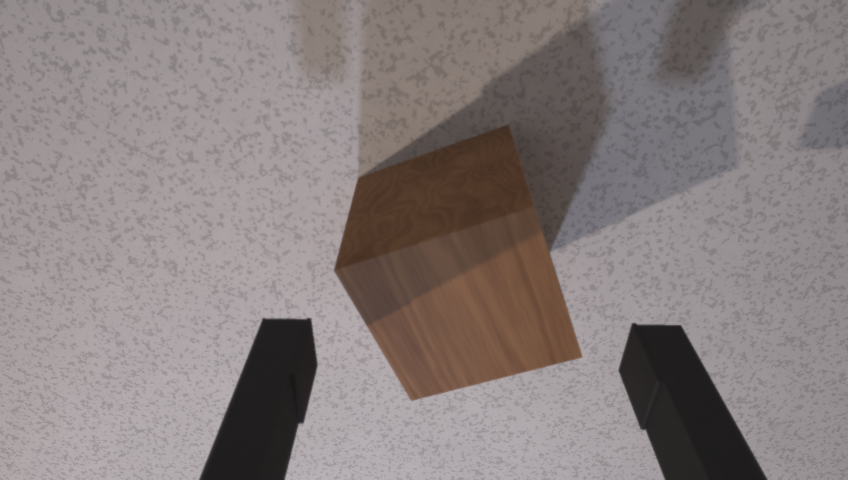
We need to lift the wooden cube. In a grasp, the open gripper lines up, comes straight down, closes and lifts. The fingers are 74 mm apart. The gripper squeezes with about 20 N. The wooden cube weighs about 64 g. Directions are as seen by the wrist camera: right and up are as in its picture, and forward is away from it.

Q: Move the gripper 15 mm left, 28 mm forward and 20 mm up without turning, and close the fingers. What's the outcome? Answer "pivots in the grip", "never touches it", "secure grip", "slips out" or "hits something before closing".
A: hits something before closing

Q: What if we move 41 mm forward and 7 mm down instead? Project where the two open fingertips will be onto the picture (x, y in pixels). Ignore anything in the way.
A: [341, 338] and [576, 342]

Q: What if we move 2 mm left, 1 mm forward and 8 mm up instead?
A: [308, 309] and [614, 314]

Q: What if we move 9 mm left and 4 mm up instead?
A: [276, 324] and [586, 329]

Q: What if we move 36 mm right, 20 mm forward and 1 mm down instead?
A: [461, 332] and [731, 337]

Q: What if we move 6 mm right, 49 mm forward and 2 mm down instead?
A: [363, 319] and [588, 323]

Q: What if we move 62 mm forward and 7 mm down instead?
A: [350, 329] and [559, 332]
